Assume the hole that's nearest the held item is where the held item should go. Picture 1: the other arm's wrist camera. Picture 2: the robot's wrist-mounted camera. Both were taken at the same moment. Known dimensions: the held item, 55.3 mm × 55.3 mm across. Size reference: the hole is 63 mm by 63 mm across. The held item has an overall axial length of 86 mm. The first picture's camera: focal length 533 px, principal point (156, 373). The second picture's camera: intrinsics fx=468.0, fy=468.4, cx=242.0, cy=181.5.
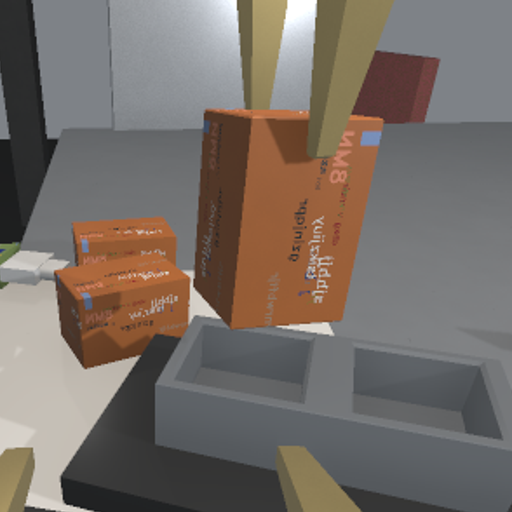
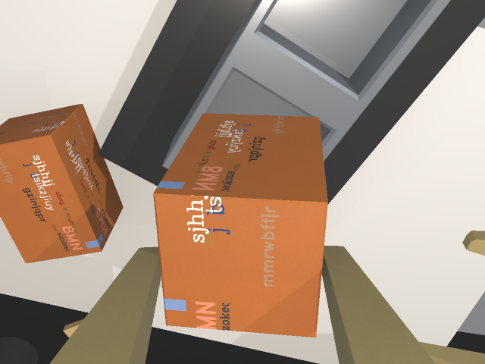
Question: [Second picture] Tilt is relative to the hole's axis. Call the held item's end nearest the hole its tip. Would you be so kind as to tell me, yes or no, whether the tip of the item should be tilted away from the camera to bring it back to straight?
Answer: No
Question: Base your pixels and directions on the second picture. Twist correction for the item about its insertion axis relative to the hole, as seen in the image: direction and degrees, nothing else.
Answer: clockwise 32°
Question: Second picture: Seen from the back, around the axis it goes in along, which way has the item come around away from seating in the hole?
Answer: Counterclockwise
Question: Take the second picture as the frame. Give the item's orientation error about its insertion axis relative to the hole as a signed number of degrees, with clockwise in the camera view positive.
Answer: -32°
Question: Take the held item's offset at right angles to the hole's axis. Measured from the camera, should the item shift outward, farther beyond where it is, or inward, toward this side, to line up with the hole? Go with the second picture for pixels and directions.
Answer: Outward
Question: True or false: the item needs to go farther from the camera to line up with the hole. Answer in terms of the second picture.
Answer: True
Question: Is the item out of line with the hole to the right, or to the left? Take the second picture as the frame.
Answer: right
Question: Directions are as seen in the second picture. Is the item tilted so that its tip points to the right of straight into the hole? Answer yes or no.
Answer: yes
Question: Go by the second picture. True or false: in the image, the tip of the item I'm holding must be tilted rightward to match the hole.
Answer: False
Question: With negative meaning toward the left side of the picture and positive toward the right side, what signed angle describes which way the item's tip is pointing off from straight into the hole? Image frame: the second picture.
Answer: +5°
